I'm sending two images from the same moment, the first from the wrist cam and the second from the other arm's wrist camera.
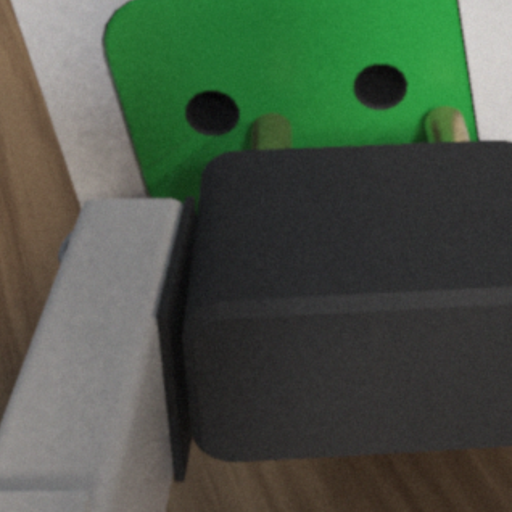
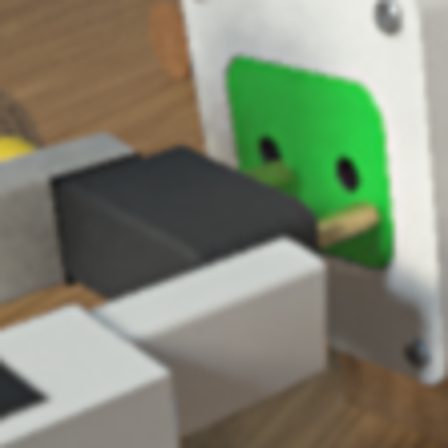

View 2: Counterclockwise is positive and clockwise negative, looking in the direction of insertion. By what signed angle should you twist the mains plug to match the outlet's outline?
+9°
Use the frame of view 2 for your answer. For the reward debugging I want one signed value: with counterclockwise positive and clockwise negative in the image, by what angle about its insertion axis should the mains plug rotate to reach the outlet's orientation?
9°
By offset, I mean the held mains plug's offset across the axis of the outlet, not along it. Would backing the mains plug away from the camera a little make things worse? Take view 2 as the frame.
No
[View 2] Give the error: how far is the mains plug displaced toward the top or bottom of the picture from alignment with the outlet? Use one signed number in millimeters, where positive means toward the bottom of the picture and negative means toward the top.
+5.2 mm
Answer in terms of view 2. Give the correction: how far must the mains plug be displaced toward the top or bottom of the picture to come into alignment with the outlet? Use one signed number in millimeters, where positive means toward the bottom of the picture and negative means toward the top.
-5.2 mm
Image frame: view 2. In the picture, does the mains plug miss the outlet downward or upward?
It misses downward in the picture.
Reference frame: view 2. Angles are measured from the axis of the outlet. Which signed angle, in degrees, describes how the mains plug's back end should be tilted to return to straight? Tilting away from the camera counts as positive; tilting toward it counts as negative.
+2°
